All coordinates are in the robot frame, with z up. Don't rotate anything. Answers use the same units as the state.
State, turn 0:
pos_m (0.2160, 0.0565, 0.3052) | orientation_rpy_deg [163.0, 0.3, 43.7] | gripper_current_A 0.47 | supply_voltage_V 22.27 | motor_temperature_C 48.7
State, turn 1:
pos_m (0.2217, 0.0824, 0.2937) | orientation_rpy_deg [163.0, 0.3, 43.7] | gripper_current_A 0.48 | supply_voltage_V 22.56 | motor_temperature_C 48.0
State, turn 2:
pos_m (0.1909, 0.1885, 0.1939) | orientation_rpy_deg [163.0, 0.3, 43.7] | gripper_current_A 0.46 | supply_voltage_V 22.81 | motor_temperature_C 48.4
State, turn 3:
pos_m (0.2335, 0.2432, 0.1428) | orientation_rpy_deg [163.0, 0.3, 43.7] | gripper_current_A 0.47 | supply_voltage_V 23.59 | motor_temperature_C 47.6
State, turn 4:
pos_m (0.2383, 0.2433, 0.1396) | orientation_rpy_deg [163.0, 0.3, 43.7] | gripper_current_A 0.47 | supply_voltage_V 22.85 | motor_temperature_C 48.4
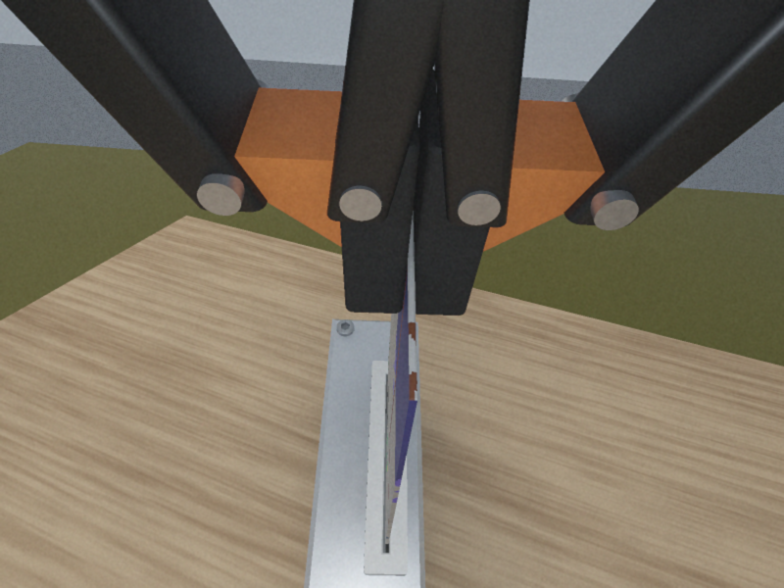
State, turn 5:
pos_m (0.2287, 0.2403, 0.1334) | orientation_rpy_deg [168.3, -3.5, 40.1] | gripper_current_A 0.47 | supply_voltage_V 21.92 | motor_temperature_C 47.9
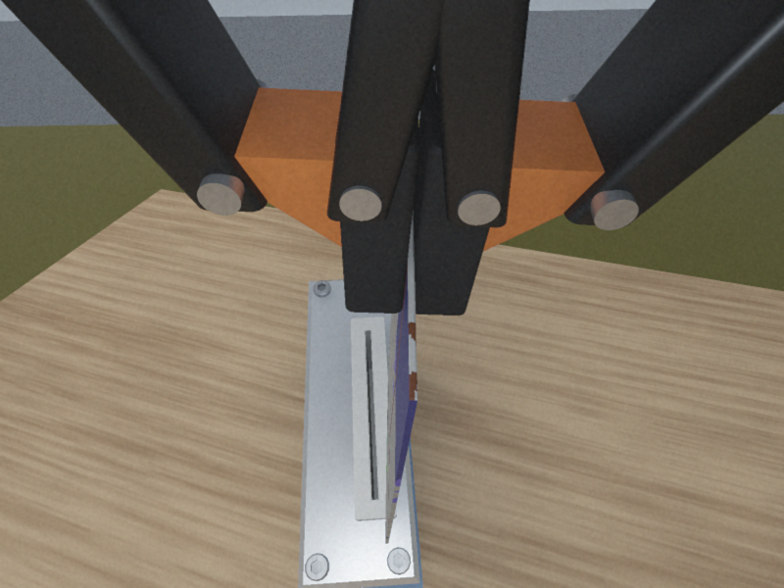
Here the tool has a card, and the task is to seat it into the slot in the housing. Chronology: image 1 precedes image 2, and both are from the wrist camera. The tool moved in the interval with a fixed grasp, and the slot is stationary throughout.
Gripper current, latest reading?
0.47 A
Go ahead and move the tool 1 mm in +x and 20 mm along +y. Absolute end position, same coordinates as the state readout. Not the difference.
(0.2297, 0.2603, 0.1334)
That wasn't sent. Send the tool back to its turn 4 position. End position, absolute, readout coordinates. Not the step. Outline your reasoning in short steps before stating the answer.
Now at (0.2287, 0.2403, 0.1334)
Move by (0.0096, 0.0030, 0.0062)
x: 0.2287 + 0.0096 = 0.2383
y: 0.2403 + 0.0030 = 0.2433
z: 0.1334 + 0.0062 = 0.1396
=> (0.2383, 0.2433, 0.1396)
